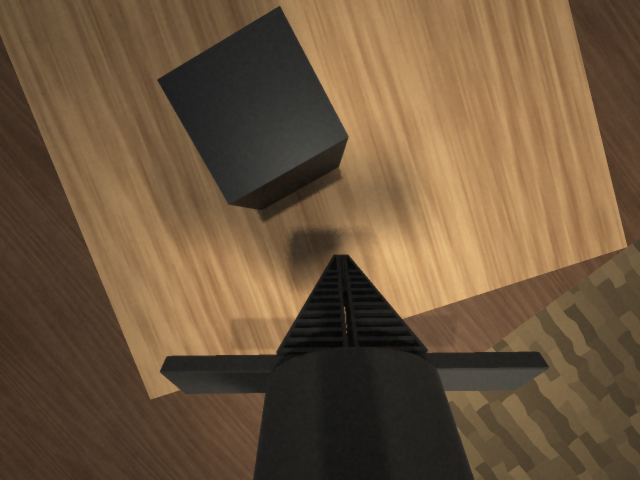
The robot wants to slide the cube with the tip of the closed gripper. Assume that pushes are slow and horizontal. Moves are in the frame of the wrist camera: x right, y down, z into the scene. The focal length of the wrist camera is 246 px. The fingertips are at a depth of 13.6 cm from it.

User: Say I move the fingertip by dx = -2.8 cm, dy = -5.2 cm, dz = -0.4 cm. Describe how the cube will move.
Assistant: It slides along with almost no turn.

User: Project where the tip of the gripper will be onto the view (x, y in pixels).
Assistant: (288, 166)

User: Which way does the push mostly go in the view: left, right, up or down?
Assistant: up

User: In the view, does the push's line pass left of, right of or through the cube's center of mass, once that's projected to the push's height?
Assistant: Through it

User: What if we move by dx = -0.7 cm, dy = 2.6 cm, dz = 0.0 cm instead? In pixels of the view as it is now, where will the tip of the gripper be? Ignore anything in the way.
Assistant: (328, 309)
